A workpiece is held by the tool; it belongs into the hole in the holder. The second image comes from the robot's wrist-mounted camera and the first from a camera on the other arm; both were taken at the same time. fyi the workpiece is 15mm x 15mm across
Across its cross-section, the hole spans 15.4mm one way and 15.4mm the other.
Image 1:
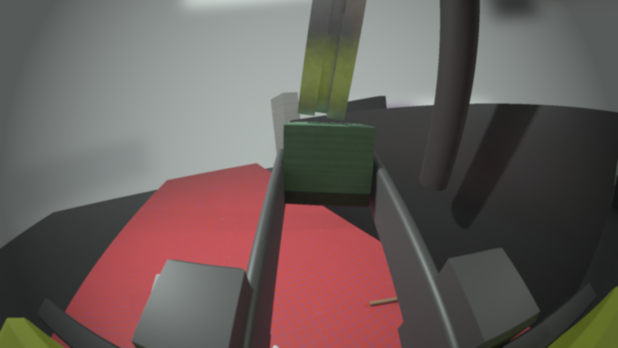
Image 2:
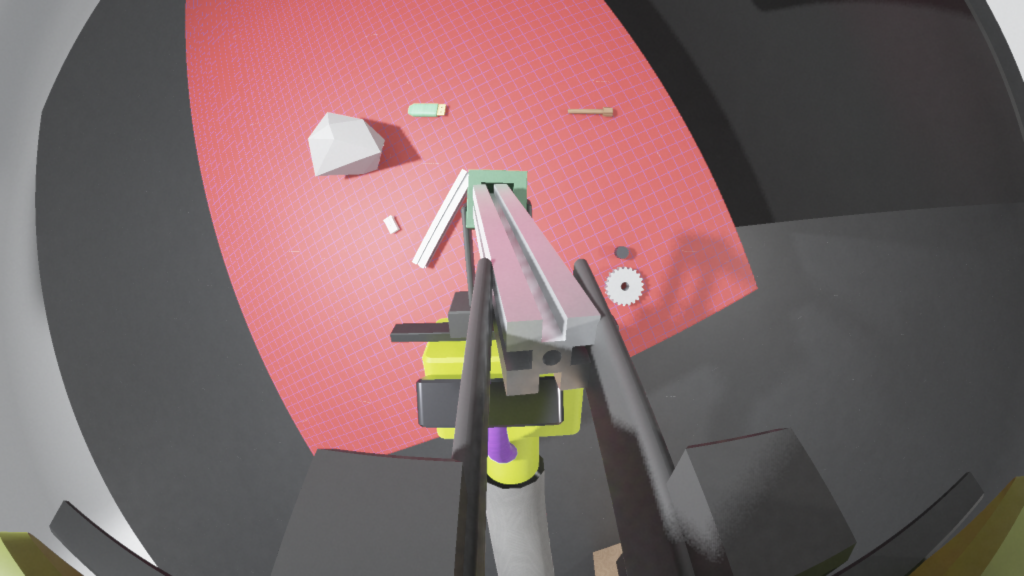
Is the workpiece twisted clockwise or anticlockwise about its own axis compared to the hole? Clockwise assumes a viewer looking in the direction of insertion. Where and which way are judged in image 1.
anticlockwise
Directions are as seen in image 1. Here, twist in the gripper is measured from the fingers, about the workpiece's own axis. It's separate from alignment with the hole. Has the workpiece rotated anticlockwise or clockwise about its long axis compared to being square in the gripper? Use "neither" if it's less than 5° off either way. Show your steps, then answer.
Across its tip, its midline runs from [299, 106] to [341, 113]
Square in the fingers, that would run from [299, 106] to [341, 113]
So it's rolled about 0°
Final answer: neither
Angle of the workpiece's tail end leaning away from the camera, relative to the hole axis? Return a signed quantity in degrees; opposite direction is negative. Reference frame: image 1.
-19
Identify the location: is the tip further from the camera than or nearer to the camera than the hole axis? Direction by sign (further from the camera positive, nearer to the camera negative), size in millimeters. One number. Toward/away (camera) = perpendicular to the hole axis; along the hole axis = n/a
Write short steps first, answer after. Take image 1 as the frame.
Tip at [320, 109], hole at [329, 123]
Gap along the axis ≈ 4.7 mm
Pushed straight in, it lands at [320, 123]
Its miss has a component of 0.1 px nearer to the camera
Scale that way ≈ 0.06 px/mm
Offset = 0.1 / 0.06 = 1.7 mm
Final answer: -1.7
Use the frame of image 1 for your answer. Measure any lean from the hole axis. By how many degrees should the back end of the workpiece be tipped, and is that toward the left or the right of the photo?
8°, toward the left.
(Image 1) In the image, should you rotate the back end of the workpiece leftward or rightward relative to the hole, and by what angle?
Leftward, 8°
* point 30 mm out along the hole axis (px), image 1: [330, 42]
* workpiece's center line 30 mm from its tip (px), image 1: [334, 24]
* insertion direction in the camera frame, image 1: [-0.02, 0.97, 0.24]
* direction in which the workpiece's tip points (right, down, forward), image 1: [-0.13, 0.82, 0.56]
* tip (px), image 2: [489, 200]
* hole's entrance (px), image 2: [496, 198]
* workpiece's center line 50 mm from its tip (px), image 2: [503, 233]
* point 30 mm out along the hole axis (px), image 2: [495, 188]
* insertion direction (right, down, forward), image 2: [-0.02, -0.11, 0.99]
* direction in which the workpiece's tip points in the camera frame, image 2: [-0.14, -0.43, 0.89]
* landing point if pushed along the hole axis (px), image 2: [490, 201]
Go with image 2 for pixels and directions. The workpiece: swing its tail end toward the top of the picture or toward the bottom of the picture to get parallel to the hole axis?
up
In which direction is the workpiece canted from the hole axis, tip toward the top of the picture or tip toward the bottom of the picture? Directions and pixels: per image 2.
up
